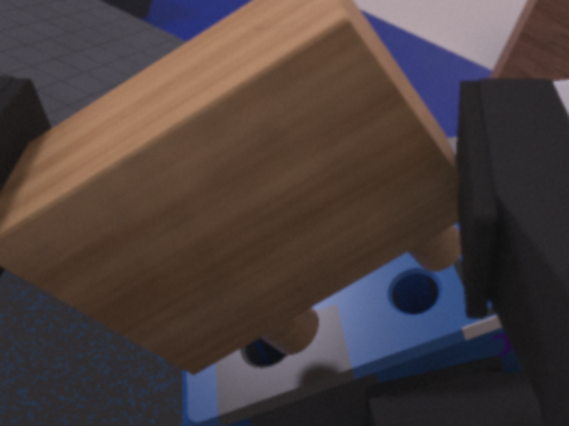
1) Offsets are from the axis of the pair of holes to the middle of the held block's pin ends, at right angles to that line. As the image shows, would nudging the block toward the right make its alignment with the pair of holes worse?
Yes
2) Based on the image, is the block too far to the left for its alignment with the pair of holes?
No
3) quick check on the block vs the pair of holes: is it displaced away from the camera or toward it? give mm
toward the camera, 5.6 mm
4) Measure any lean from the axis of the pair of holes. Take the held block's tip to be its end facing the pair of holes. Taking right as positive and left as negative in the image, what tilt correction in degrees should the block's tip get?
-19°
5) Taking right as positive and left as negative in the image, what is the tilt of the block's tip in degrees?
19°
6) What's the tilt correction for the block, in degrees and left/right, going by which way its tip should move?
19° left
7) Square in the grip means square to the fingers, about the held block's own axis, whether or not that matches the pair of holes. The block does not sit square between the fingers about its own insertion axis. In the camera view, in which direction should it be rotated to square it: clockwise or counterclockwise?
Clockwise
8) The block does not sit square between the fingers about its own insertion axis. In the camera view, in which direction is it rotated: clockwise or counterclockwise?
Counterclockwise
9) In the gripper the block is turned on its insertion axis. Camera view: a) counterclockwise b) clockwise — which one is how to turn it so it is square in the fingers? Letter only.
b
